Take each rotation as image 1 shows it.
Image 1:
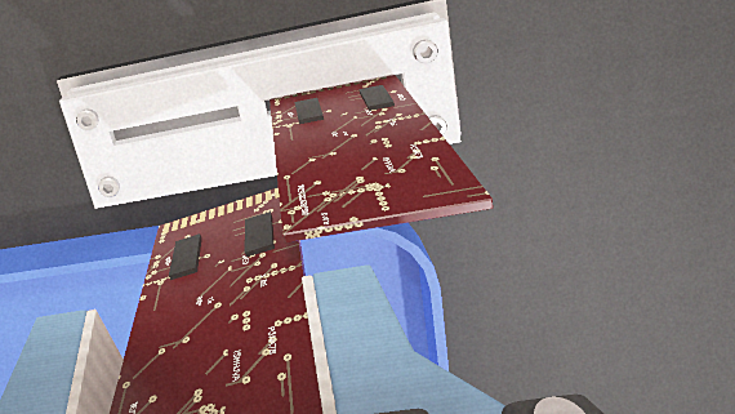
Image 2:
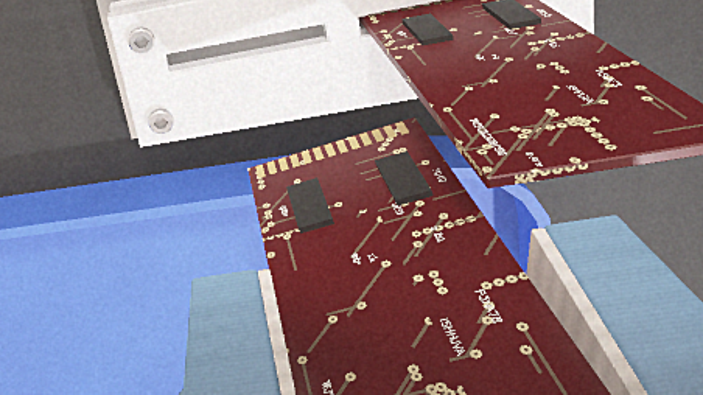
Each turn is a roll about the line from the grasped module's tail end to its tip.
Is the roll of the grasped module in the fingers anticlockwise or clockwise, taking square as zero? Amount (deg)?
8.6° anticlockwise
